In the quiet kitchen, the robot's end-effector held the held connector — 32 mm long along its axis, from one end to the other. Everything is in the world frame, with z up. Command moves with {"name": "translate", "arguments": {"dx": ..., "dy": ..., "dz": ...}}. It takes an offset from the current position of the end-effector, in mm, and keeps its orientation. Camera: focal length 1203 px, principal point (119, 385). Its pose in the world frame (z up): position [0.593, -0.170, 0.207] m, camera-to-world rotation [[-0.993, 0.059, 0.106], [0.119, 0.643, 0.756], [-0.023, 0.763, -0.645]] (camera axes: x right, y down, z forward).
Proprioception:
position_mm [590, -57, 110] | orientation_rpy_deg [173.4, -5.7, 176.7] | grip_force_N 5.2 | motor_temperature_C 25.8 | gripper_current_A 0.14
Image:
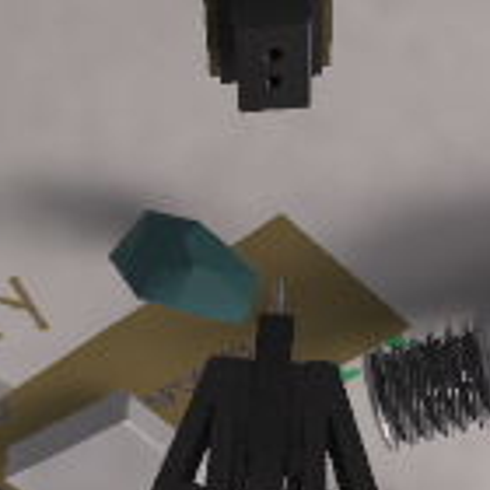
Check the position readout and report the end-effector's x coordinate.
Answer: 590 mm
